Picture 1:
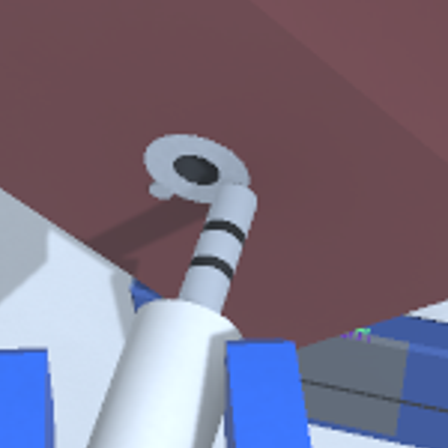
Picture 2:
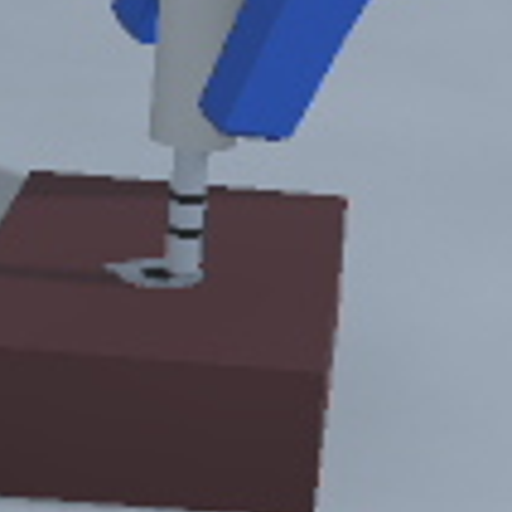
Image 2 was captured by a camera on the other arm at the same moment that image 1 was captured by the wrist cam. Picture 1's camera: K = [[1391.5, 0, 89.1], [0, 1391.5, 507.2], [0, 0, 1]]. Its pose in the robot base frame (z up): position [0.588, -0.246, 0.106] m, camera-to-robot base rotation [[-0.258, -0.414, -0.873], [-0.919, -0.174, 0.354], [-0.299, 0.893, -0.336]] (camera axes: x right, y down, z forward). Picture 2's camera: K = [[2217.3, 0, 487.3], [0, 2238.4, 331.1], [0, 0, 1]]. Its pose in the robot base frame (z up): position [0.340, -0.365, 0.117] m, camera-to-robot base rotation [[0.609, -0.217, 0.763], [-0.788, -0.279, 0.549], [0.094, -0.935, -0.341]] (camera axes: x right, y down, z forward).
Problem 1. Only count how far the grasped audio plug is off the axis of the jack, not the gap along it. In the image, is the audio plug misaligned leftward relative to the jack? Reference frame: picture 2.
No

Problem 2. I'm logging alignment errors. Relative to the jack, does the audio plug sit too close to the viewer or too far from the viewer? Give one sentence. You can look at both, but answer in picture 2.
It sits too close to the viewer.

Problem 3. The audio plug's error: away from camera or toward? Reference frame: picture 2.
Toward the camera.

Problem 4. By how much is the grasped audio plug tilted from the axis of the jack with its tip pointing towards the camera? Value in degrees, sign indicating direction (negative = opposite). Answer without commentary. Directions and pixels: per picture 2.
2
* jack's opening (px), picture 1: [196, 169]
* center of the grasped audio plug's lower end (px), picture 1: [238, 192]
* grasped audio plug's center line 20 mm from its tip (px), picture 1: [166, 398]
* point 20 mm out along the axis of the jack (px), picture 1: [126, 379]
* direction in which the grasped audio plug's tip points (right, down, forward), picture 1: [0.31, -0.87, 0.38]
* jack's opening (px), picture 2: [160, 273]
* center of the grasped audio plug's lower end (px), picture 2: [181, 273]
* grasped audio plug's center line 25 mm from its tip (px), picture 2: [202, 31]
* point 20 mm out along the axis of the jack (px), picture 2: [168, 85]
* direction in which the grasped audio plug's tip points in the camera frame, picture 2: [-0.13, 0.95, 0.30]
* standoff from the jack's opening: 1 mm
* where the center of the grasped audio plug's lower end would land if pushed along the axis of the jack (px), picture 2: [180, 284]
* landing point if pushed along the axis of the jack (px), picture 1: [242, 180]

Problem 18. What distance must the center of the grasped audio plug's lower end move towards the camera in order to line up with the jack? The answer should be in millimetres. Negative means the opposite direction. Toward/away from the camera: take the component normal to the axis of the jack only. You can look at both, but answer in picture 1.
-1
